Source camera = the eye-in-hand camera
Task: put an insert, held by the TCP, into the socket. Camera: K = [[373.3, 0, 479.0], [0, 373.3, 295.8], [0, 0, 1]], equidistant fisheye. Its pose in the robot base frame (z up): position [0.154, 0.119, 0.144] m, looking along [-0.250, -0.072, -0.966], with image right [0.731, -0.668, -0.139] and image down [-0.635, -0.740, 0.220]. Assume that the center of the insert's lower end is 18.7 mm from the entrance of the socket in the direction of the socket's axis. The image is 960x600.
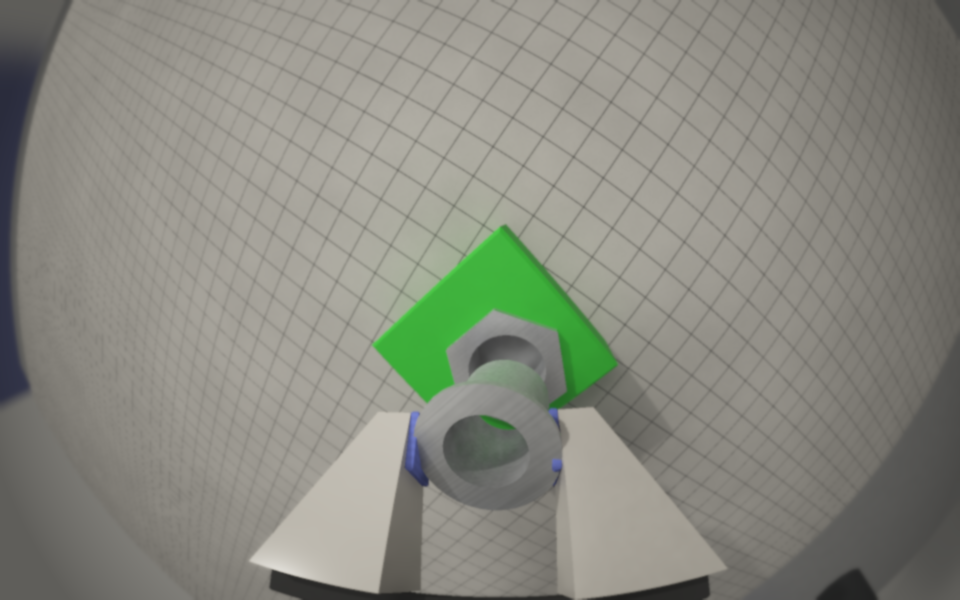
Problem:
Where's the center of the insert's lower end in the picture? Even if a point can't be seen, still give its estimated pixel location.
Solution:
(506, 400)
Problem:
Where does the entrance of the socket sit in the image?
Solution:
(506, 371)
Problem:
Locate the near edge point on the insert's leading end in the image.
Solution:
(512, 360)
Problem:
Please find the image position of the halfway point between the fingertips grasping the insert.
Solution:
(486, 424)
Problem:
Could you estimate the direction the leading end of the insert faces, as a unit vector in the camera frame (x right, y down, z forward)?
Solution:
[0.22, -0.15, 0.96]
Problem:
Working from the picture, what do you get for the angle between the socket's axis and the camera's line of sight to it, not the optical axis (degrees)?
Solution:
25
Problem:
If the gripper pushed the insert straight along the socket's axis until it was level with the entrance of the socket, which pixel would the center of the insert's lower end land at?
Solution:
(510, 373)
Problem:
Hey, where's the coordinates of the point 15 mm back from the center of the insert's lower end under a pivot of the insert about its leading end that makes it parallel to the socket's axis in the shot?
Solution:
(501, 428)
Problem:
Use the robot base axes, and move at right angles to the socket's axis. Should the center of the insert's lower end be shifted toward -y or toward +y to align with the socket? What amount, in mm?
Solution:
1.2 mm +y
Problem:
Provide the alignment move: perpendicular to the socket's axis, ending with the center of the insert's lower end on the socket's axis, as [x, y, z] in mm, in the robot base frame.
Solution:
[-0.4, 1.2, 0.0]
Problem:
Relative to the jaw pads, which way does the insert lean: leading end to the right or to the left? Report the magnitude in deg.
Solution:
8° right
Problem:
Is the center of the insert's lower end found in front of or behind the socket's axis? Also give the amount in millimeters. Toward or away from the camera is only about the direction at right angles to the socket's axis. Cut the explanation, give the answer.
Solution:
0.5 mm behind
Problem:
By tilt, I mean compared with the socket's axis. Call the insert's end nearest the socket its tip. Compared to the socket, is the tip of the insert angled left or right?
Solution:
Right.
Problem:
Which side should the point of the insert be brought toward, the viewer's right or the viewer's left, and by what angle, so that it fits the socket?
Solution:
The viewer's left, 5°
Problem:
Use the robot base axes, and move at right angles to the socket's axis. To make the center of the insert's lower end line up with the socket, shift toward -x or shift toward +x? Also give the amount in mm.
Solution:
0.4 mm -x
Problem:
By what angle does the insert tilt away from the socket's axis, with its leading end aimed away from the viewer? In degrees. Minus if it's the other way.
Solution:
+3
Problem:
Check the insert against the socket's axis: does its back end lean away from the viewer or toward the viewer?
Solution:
toward
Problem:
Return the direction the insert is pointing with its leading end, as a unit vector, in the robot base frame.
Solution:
[0.02, -0.11, -0.99]
